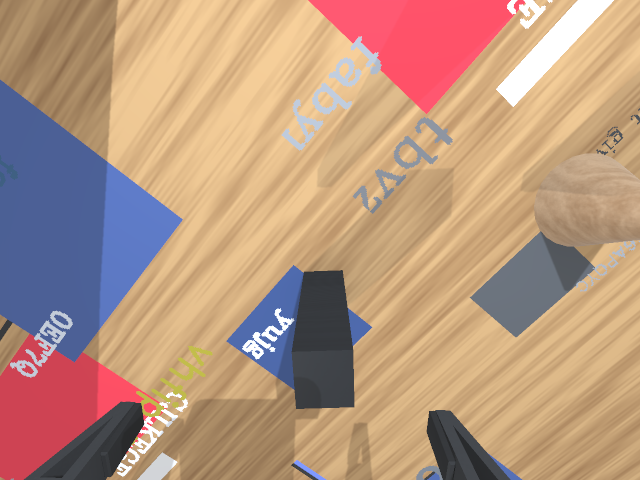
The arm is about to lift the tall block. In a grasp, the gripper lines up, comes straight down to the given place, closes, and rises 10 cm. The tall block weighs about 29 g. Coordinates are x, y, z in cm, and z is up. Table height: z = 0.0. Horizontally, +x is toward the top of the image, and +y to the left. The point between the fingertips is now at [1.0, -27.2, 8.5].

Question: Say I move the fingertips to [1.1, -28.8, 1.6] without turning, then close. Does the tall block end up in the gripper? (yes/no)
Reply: yes

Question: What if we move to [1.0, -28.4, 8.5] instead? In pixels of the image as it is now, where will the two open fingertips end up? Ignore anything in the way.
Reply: [183, 413] and [467, 420]

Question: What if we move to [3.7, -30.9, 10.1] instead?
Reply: [248, 373] and [612, 382]

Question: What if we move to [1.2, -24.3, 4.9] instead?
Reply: [114, 341] and [330, 347]
